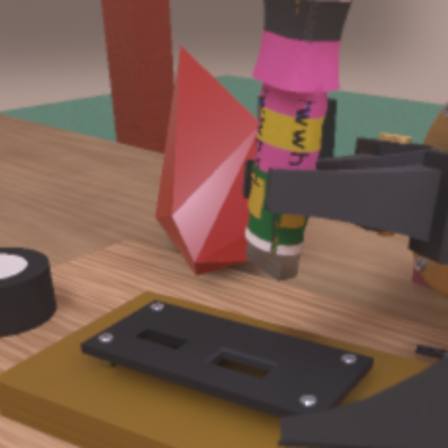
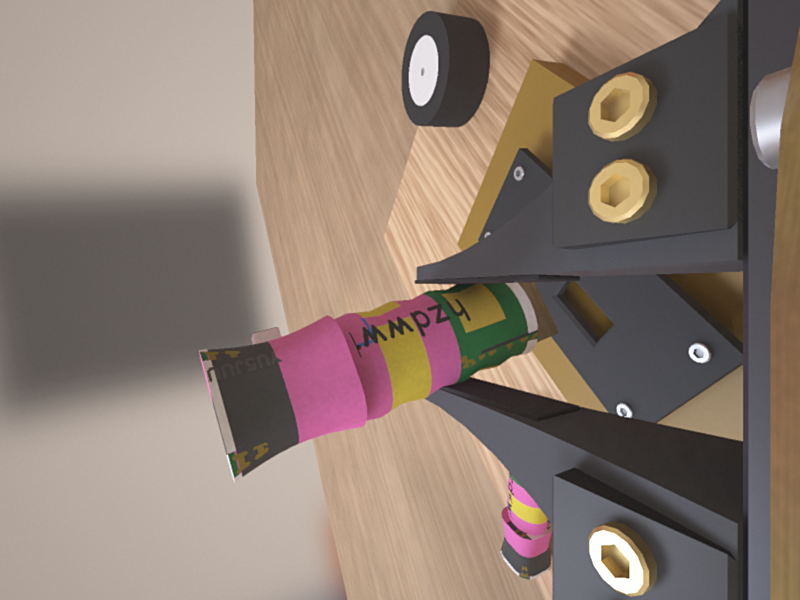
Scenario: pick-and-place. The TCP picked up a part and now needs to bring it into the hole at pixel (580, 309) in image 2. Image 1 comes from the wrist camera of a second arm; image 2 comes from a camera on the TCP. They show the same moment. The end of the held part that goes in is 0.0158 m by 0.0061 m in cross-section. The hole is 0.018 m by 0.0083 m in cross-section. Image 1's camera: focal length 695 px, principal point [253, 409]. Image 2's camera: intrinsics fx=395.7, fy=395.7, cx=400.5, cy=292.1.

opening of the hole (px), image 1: [241, 362]
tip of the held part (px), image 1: [270, 267]
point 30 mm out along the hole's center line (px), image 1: [239, 263]
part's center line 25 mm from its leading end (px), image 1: [282, 178]
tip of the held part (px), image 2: [534, 303]
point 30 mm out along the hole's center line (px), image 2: [492, 327]
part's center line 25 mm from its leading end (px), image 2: [447, 334]
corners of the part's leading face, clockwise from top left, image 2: [512, 278], [528, 269], [558, 331], [540, 338]
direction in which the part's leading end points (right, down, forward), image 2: [0.85, -0.23, 0.48]
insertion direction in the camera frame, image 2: [0.90, -0.13, 0.40]
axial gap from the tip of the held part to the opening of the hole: 0.0254 m
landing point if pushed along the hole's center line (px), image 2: [611, 289]
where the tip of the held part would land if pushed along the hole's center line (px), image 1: [270, 348]

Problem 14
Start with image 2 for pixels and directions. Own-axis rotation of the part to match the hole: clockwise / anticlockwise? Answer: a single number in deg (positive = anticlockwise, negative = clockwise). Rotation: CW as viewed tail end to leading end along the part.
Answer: 24

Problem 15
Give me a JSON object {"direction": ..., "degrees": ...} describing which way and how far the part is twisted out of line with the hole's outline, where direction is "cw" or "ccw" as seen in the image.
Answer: {"direction": "cw", "degrees": 24}

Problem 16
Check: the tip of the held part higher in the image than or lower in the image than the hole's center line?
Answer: higher

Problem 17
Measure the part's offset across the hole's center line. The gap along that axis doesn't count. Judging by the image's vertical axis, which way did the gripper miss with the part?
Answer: Up

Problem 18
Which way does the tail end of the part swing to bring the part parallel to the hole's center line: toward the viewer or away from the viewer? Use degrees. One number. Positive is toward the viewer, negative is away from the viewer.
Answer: -4

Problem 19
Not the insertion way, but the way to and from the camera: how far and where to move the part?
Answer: 11.0 mm farther from the camera

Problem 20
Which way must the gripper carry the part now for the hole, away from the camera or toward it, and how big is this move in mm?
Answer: Away from the camera, 11.0 mm.

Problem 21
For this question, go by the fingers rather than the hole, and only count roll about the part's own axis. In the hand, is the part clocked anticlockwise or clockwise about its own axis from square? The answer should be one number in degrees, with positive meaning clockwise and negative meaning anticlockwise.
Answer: -21

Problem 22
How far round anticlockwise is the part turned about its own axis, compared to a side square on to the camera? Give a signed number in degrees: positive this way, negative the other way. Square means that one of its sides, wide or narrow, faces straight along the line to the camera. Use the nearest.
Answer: 4

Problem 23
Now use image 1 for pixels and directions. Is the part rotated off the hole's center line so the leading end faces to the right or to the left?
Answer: left

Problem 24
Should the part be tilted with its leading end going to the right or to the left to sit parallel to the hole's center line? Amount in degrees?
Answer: 7° right
